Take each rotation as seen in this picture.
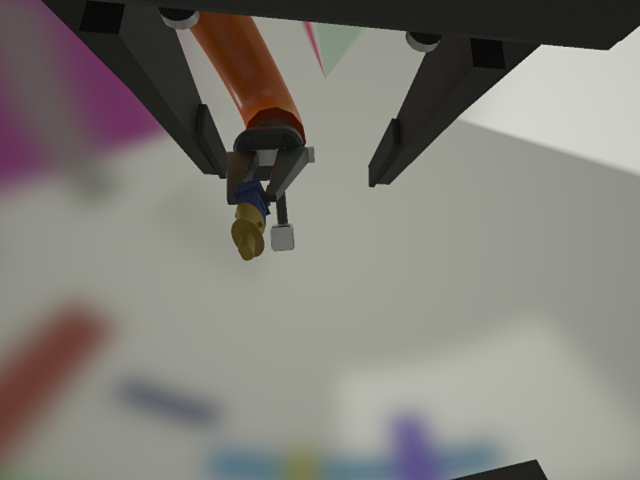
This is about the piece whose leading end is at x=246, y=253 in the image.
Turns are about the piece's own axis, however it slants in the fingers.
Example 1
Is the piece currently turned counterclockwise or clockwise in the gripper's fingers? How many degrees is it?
Counterclockwise, 16.3°
